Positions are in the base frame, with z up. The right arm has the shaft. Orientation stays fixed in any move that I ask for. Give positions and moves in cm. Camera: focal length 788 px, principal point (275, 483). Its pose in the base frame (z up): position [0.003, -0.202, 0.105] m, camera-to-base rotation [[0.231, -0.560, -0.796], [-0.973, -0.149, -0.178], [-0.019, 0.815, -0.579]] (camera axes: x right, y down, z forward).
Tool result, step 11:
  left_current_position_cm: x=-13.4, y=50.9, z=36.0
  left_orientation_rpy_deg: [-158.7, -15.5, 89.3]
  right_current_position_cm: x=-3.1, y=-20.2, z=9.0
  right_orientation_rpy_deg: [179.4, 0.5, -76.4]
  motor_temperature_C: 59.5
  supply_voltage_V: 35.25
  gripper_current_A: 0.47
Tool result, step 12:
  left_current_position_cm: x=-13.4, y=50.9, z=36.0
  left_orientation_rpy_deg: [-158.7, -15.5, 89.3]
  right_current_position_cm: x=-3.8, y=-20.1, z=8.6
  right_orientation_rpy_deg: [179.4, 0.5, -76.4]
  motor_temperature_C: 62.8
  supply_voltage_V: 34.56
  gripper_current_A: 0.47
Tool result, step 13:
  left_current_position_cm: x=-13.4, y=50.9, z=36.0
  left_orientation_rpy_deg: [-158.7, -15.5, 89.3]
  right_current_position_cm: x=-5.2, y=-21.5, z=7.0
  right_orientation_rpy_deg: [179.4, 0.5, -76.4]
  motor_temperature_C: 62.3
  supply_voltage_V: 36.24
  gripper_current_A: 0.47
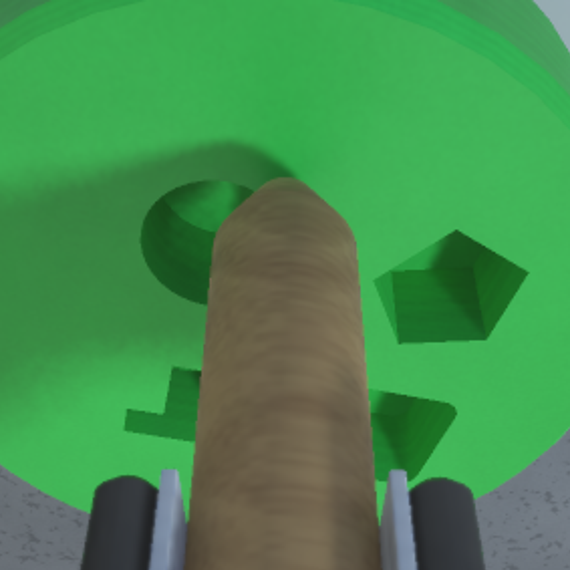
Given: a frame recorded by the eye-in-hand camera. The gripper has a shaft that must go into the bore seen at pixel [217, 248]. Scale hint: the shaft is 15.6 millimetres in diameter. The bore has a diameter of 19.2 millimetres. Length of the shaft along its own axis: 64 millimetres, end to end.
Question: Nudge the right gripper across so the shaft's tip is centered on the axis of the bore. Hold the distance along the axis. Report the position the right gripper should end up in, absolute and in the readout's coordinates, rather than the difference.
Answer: x=-6.2, y=-20.9, z=7.0
